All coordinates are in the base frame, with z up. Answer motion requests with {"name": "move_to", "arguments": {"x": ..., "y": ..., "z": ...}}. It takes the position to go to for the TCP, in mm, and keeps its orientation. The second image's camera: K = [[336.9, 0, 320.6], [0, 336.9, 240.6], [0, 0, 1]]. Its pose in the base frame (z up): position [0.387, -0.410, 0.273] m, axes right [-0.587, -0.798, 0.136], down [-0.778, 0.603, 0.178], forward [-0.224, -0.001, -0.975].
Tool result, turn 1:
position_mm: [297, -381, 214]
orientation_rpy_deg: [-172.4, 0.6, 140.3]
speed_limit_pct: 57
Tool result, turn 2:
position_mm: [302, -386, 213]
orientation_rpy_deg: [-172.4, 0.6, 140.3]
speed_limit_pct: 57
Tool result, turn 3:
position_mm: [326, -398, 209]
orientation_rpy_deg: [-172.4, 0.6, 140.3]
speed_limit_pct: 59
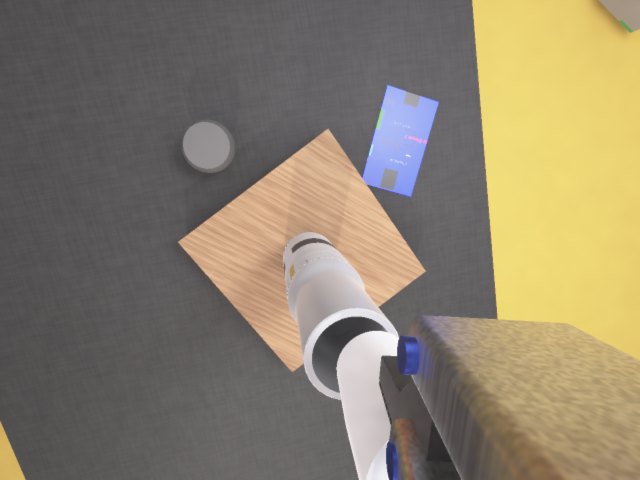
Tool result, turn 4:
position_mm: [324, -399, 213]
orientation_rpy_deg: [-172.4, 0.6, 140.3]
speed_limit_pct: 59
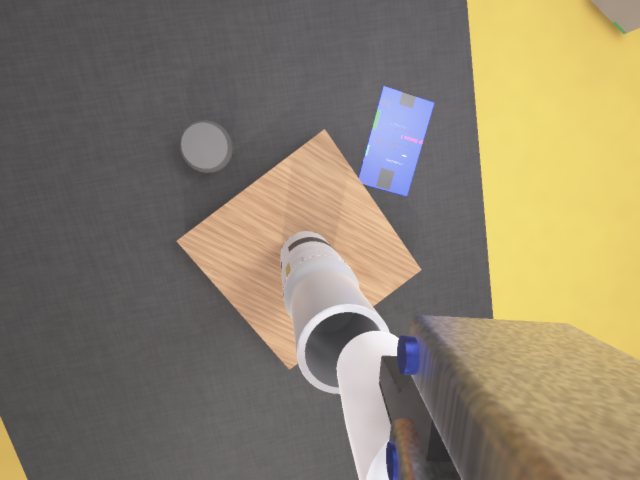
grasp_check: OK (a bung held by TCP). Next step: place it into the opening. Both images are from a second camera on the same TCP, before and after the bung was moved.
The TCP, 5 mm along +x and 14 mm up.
{"name": "move_to", "arguments": {"x": 329, "y": -399, "z": 227}}
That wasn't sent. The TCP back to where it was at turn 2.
{"name": "move_to", "arguments": {"x": 302, "y": -386, "z": 213}}
